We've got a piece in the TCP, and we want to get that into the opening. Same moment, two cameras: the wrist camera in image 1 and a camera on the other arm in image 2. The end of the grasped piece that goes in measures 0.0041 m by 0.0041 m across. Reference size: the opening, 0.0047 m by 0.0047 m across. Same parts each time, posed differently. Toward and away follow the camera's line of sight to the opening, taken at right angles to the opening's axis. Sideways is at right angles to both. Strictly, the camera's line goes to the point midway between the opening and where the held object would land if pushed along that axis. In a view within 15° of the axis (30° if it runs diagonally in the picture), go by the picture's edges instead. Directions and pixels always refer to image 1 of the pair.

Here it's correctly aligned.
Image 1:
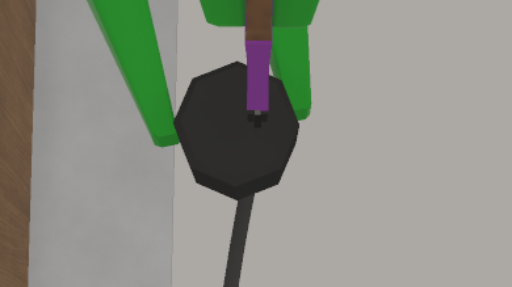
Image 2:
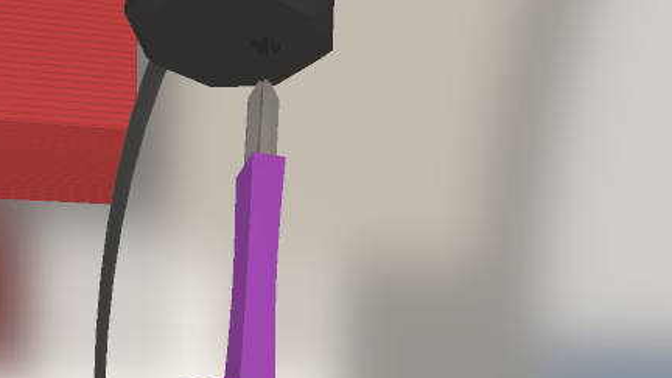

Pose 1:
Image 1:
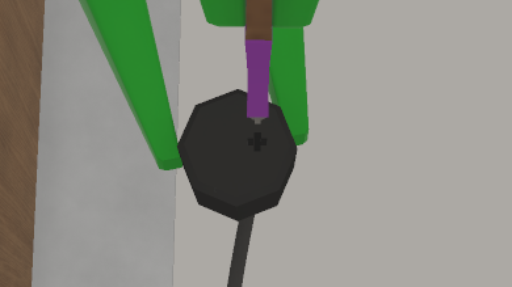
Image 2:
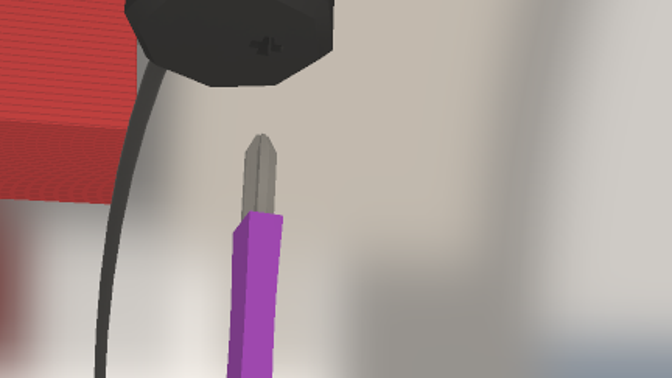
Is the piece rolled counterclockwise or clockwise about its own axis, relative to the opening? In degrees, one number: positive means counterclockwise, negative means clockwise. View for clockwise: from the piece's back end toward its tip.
0

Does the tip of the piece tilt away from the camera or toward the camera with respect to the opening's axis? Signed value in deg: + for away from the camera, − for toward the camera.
0

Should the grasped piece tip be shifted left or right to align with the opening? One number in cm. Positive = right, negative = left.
0.00

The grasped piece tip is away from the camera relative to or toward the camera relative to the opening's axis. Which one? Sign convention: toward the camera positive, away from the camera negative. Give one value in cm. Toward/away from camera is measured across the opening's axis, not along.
-0.02

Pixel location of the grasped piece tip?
(257, 119)

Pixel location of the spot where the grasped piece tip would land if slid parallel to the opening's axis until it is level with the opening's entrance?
(257, 140)

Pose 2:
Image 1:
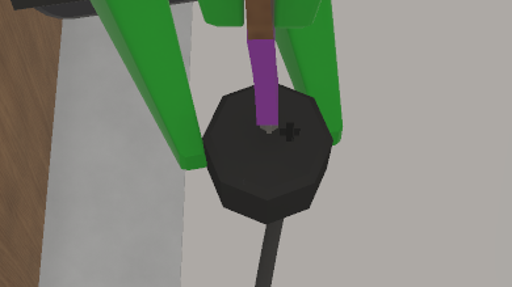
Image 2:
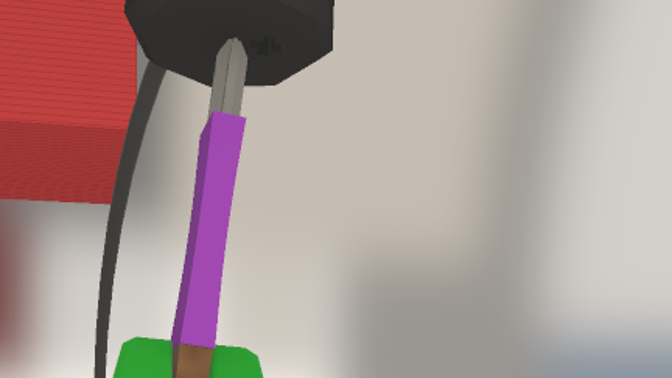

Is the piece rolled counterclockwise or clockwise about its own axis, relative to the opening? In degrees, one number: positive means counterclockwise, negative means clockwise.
0

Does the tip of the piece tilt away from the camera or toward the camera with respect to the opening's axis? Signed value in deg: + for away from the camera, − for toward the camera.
5

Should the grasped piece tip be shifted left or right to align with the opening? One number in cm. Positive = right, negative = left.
0.47

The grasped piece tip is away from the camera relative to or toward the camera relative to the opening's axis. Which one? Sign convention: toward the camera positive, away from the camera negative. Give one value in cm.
0.00

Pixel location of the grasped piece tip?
(269, 129)

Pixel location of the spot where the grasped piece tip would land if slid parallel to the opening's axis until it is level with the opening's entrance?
(269, 130)

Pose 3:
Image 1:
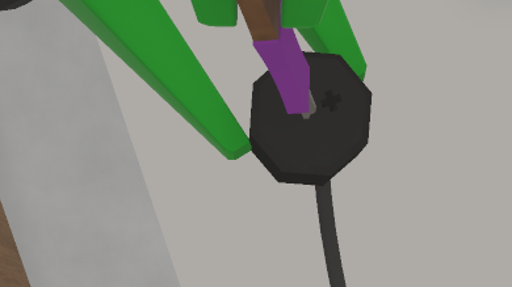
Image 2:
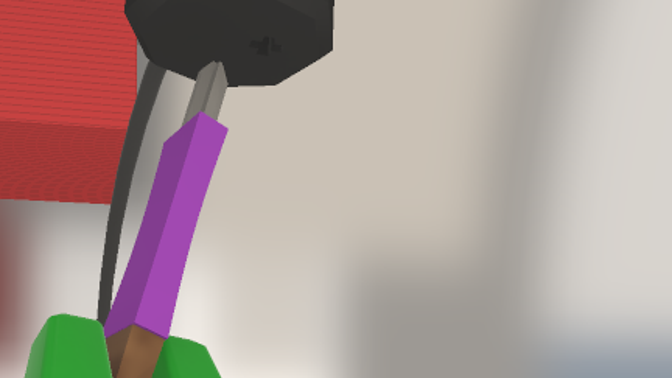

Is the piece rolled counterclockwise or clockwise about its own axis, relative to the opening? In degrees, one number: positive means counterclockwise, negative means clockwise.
-19

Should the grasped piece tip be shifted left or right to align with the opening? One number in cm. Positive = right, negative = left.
0.35

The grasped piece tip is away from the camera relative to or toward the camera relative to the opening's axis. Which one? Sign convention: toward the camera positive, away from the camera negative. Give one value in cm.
0.56

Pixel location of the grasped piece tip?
(308, 113)

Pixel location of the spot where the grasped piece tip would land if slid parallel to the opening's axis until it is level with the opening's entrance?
(307, 117)

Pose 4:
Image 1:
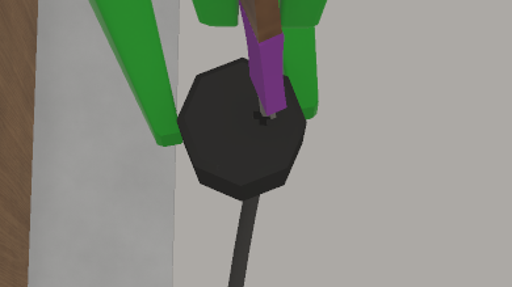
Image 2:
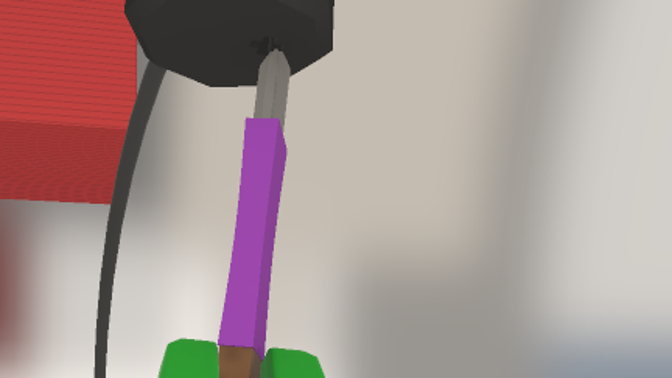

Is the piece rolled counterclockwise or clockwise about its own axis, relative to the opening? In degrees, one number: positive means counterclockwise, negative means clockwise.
24

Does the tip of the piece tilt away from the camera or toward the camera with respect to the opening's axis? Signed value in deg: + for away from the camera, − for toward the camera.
0

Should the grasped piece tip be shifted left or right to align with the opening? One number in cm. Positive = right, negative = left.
-0.15

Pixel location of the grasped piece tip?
(270, 114)

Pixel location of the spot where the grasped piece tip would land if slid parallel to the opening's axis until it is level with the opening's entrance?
(270, 115)
